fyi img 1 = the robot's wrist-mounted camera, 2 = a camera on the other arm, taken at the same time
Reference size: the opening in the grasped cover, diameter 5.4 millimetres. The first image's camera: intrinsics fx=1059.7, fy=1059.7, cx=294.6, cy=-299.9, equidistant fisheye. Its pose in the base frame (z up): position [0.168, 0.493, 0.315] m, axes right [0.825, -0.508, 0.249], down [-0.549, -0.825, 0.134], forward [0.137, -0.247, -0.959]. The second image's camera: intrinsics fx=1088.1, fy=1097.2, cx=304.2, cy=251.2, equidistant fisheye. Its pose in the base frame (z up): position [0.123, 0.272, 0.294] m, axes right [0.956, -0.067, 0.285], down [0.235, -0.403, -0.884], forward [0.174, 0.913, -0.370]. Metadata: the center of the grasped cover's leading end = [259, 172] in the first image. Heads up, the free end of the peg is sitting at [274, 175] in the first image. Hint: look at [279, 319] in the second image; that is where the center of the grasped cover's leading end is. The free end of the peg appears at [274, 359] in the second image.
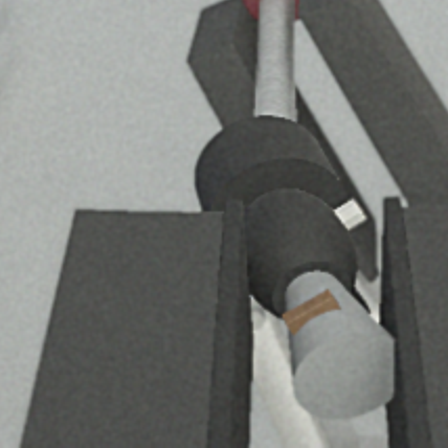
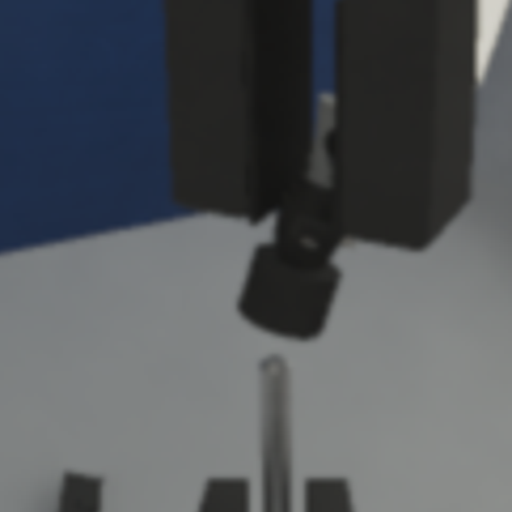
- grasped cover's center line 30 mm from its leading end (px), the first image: [331, 334]
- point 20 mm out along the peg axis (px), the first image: [271, 304]
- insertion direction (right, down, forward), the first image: [0.00, -0.29, 0.96]
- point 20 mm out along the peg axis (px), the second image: [273, 242]
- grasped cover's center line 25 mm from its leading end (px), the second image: [327, 173]
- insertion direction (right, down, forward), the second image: [0.00, 0.91, 0.40]
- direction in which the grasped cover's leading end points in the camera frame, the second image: [-0.30, 0.91, 0.30]
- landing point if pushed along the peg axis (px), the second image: [279, 345]
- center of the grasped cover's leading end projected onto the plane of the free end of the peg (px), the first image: [260, 145]
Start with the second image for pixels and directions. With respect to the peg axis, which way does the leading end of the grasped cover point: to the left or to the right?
left
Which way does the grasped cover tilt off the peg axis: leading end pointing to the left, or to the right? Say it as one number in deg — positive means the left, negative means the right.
+18
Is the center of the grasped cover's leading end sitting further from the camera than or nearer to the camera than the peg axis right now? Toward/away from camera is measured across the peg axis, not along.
further
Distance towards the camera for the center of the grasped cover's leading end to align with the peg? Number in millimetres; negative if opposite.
+4.7
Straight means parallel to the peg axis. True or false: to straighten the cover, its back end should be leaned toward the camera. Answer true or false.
true
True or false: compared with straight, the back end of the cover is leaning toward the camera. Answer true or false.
false
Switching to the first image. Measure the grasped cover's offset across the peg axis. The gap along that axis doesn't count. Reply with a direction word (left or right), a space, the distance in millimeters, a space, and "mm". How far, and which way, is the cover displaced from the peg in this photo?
left 1.7 mm
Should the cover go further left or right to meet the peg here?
right
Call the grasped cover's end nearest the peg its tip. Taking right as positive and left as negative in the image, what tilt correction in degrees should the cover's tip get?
13°
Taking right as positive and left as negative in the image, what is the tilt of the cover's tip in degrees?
-13°
